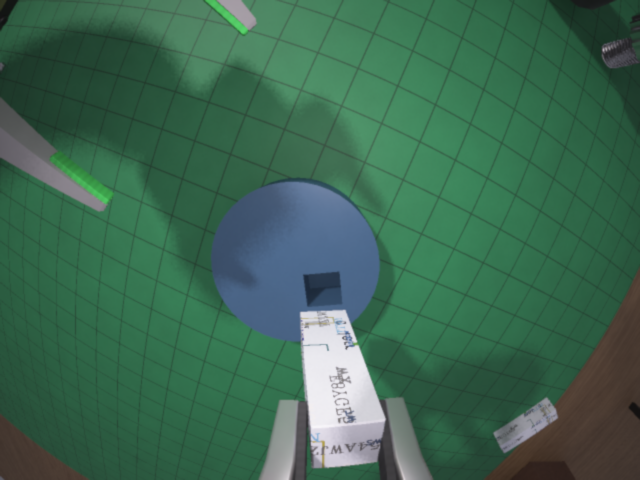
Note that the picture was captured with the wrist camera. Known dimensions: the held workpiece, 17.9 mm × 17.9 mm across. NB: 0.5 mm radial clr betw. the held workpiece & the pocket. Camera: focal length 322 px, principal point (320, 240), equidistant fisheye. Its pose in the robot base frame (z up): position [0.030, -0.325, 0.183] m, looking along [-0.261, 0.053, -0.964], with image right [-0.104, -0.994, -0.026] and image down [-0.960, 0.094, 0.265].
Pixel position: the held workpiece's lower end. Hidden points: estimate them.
(322, 330)

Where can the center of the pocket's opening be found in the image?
(323, 289)

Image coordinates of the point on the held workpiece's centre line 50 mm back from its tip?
(340, 417)

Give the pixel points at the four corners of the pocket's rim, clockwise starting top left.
(303, 274), (339, 271), (342, 304), (307, 307)

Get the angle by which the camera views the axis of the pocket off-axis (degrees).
24°

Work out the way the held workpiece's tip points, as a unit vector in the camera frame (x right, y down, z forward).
[-0.09, -0.25, 0.96]

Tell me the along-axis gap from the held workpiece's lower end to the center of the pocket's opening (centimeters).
4.2 cm

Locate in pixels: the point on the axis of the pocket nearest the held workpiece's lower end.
(321, 331)

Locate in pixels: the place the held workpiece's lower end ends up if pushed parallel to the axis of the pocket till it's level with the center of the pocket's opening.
(324, 288)

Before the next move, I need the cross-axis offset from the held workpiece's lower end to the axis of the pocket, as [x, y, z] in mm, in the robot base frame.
[-0.6, 0.6, 0.0]

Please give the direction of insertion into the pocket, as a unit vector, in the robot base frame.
[0.00, 0.00, -1.00]

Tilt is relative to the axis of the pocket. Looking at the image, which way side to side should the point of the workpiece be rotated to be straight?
Right

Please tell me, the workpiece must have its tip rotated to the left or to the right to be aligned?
To the right.

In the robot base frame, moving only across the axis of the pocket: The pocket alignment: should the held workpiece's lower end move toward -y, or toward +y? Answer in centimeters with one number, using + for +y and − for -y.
0.1

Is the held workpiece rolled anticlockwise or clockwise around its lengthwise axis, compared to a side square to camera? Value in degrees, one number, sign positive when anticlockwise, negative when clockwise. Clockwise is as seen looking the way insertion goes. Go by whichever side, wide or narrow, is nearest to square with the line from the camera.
-10

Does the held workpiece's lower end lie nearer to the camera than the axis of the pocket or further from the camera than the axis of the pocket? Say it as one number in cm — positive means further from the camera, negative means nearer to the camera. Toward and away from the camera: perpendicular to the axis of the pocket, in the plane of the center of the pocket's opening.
-0.1
